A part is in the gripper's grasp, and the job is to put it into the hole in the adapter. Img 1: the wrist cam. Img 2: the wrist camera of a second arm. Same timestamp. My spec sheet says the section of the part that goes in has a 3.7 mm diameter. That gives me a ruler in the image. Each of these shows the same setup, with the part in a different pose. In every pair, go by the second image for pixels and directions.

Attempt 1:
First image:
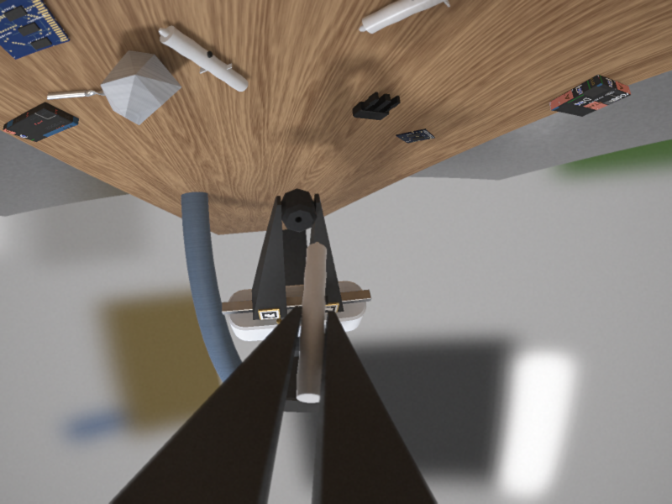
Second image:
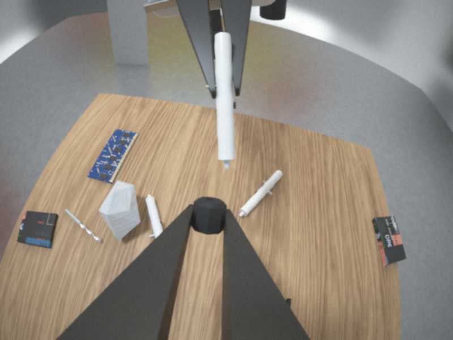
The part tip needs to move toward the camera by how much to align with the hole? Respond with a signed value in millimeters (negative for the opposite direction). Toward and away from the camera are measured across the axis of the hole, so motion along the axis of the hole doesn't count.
-0.3
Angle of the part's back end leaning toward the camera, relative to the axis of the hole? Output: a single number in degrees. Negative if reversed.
0
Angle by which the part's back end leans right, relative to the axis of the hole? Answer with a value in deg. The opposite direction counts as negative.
-10

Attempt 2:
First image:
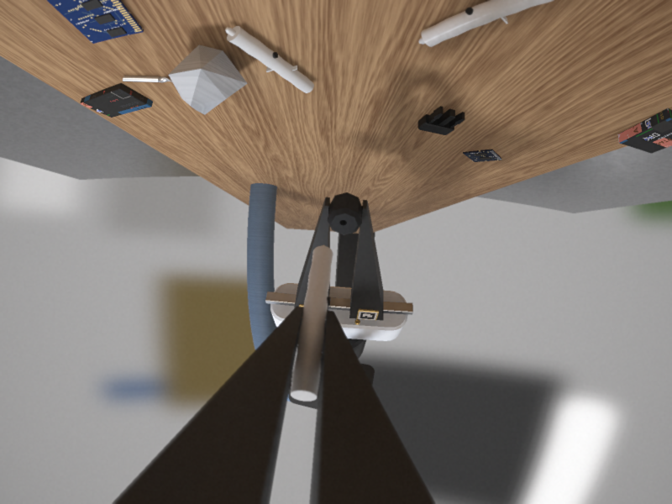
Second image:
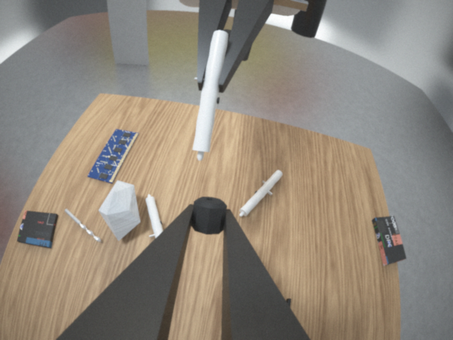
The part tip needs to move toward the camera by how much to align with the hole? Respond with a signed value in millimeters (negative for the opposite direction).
1.2
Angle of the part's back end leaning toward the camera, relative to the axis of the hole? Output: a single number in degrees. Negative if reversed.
-2
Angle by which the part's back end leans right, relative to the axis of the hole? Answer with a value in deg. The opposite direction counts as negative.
1

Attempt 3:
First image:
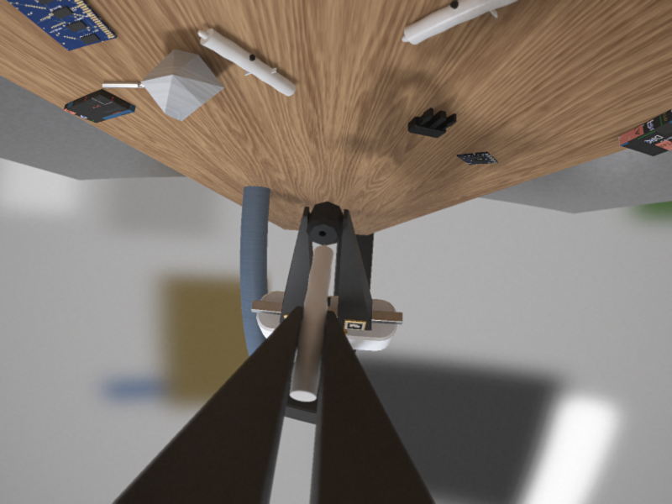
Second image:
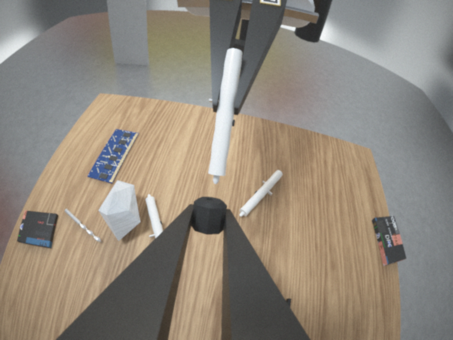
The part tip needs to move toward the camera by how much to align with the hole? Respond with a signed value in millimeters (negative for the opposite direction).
0.2
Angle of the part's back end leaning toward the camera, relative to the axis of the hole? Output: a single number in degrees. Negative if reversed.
-2
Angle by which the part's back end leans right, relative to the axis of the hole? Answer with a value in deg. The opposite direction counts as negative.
0

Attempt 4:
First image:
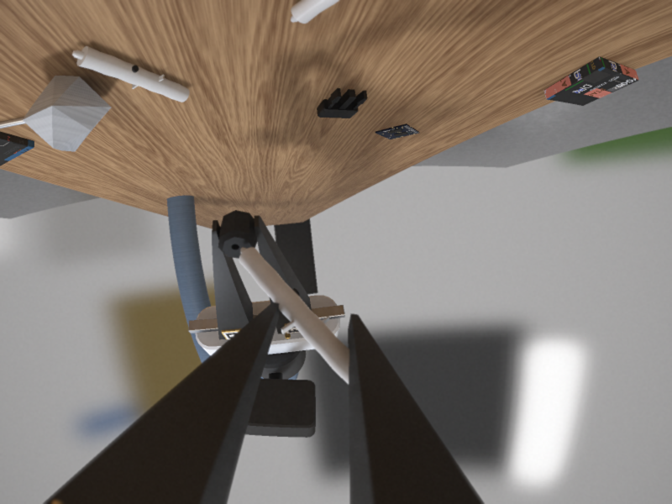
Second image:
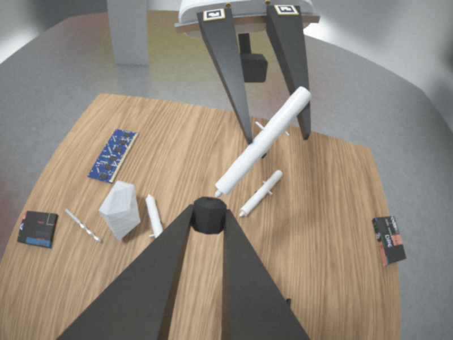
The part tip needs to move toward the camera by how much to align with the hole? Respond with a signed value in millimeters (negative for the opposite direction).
0.2
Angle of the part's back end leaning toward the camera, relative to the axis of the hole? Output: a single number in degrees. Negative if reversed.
5
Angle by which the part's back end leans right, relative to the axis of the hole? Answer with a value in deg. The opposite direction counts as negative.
32

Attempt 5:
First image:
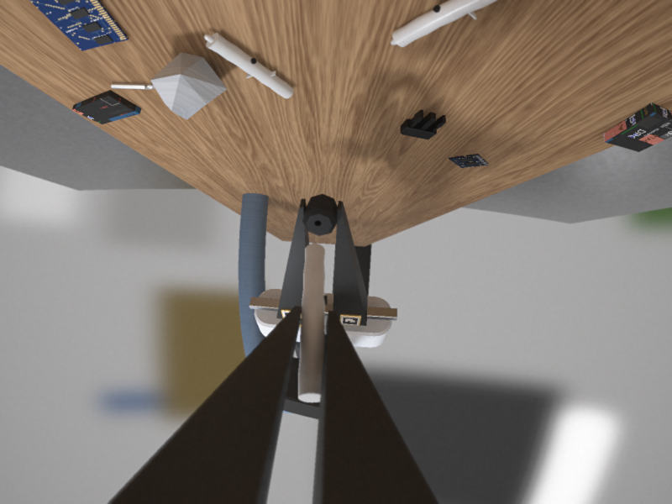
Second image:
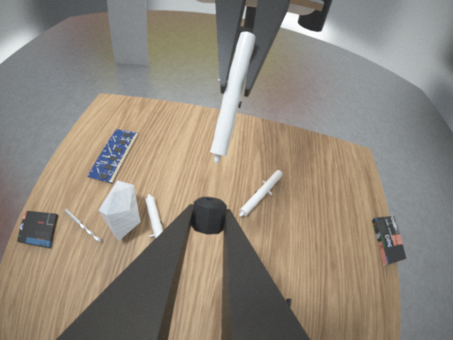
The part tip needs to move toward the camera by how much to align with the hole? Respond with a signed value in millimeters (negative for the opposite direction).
3.0
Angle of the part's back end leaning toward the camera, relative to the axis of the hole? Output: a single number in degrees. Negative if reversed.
2
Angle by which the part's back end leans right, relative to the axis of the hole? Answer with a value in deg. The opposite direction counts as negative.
5

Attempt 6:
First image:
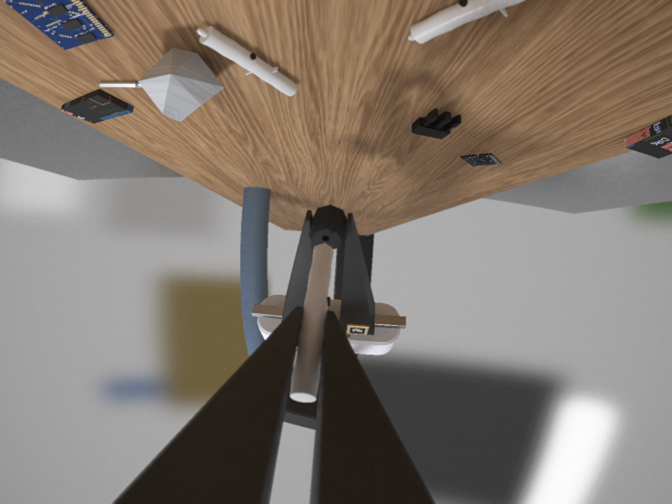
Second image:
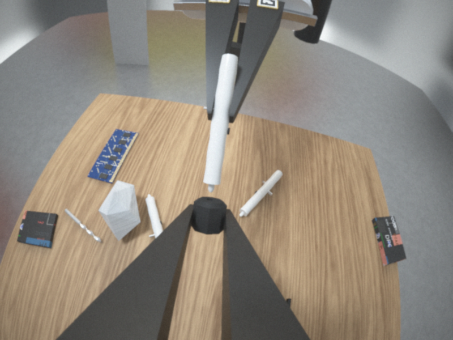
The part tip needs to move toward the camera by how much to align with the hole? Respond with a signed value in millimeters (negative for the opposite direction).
0.0
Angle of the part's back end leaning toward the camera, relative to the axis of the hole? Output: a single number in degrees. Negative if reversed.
0
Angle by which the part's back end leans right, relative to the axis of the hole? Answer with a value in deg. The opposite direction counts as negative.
0
